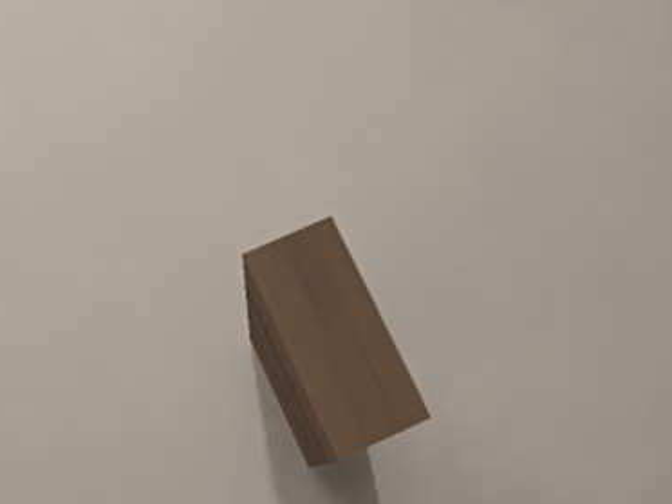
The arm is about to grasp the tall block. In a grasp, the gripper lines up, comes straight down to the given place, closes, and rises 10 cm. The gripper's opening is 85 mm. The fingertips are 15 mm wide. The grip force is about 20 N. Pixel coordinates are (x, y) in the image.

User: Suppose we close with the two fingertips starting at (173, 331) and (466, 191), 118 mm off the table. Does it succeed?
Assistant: No.
